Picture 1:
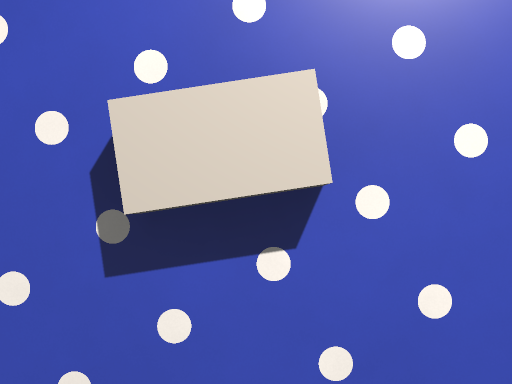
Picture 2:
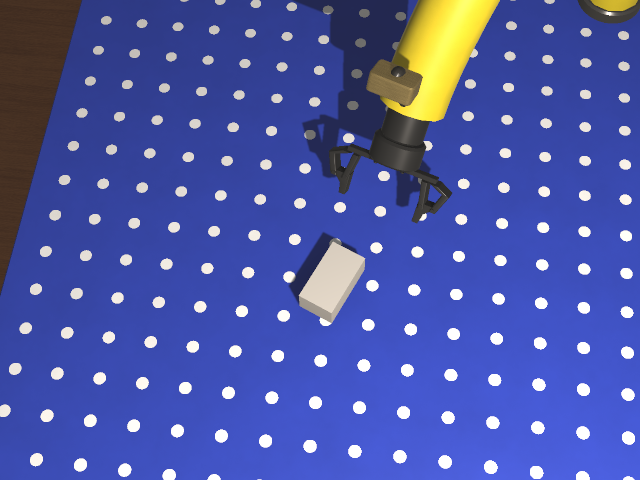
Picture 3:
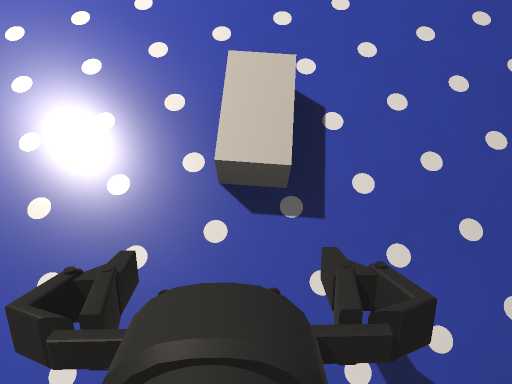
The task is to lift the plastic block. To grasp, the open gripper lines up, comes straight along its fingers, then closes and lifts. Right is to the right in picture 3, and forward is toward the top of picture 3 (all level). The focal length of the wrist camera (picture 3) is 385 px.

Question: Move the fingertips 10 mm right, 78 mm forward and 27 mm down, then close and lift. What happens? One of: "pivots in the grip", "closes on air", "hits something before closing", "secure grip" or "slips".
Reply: secure grip
